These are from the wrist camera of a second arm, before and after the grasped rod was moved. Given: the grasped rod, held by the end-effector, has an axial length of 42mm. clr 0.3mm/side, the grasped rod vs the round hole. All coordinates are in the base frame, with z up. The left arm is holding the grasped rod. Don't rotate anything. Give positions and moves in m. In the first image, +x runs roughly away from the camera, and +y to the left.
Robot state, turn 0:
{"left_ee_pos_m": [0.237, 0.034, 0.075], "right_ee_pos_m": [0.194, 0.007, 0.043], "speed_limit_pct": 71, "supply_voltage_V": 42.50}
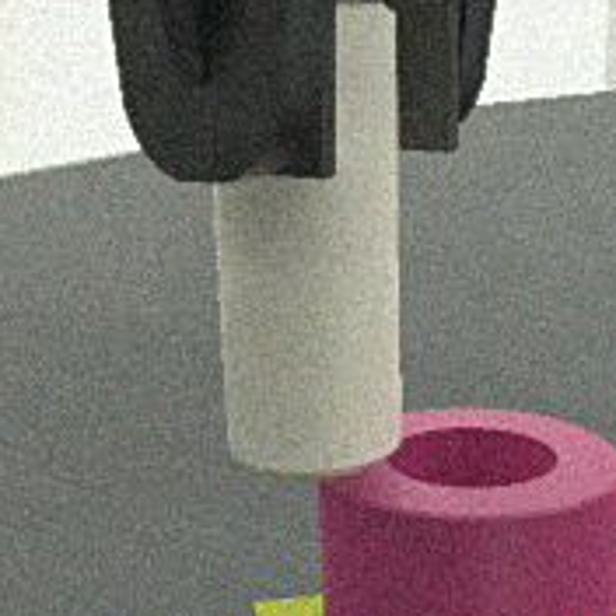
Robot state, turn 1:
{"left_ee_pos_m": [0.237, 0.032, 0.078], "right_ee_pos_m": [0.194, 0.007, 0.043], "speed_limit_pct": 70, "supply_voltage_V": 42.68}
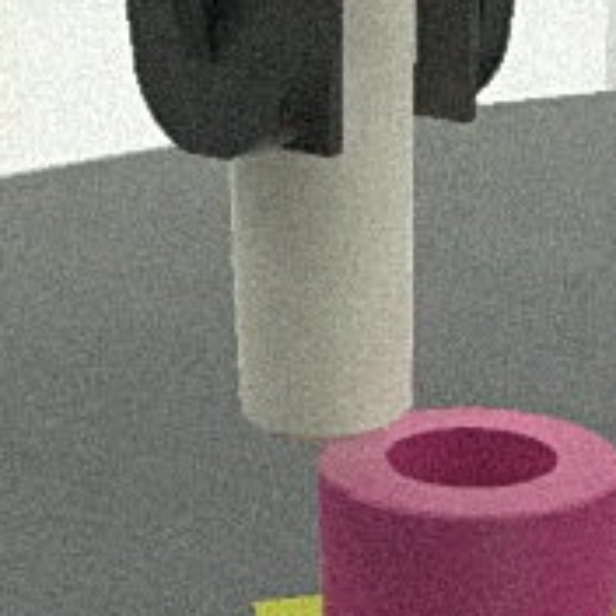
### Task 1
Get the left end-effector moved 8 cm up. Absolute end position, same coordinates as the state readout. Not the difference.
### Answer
[0.237, 0.032, 0.158]
